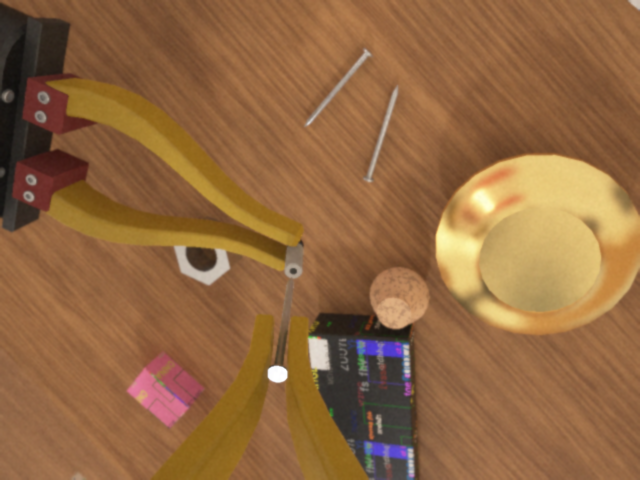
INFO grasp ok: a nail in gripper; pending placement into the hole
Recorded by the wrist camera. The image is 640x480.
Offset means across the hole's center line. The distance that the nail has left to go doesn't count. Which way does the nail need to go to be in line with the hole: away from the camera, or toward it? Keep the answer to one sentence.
It needs to go away from the camera.

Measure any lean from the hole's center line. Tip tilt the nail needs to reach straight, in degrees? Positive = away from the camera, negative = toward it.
+2.9°

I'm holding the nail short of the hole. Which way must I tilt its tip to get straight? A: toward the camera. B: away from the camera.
B

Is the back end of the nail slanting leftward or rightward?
It slants leftward.
